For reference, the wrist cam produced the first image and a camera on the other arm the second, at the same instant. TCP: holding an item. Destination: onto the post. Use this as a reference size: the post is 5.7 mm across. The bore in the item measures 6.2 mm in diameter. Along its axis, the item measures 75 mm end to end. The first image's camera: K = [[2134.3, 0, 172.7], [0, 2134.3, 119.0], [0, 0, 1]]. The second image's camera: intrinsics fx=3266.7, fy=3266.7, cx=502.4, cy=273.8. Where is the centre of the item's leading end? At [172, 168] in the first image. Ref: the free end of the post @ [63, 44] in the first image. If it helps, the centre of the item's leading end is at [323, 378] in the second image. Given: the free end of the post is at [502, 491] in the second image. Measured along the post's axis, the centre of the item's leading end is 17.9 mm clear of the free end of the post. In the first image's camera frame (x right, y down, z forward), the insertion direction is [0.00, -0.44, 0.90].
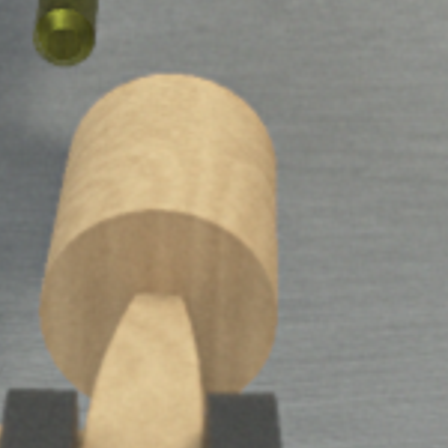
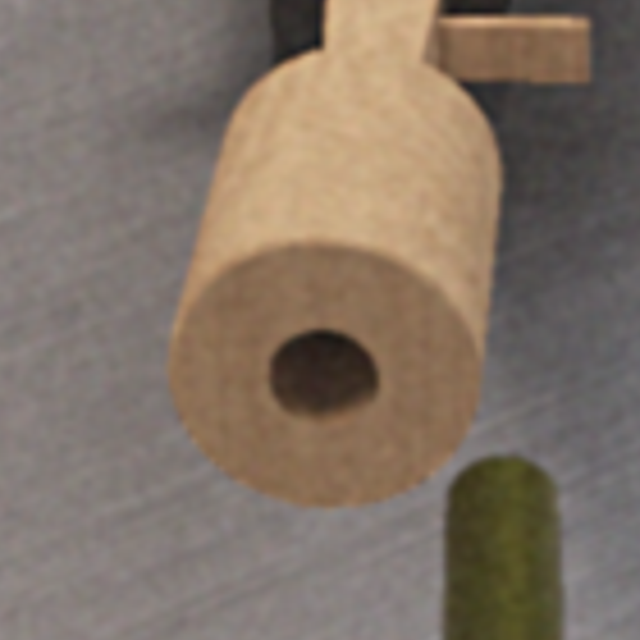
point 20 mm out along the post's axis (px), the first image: [52, 145]
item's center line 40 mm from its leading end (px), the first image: [147, 427]
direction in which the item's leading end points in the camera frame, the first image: [0.04, -0.41, 0.91]
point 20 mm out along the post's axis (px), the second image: [502, 311]
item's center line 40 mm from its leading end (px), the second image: [379, 74]
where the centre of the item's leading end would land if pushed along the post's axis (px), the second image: [305, 544]
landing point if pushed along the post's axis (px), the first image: [172, 77]
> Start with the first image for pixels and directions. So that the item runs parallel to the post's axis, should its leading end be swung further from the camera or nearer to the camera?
nearer
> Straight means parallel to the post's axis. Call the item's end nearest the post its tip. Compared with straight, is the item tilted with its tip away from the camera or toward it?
It's tilted with its tip away from the camera.
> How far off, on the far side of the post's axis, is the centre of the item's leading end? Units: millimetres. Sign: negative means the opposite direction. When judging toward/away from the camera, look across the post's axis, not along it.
2.7
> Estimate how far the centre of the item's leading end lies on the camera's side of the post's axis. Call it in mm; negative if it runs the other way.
-2.7
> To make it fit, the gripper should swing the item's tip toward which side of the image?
Left
